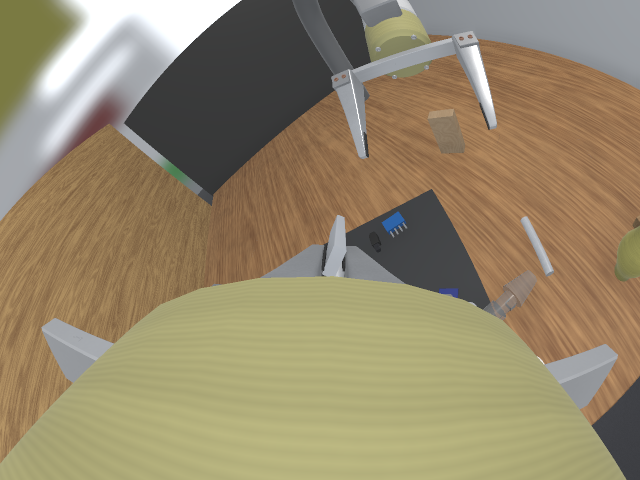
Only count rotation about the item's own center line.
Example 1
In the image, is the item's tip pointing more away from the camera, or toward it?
away
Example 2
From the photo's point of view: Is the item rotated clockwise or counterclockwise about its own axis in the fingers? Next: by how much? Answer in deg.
20° clockwise
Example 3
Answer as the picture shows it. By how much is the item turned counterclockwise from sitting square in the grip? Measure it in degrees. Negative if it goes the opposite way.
-20
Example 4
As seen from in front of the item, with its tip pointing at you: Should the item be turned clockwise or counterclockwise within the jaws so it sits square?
clockwise
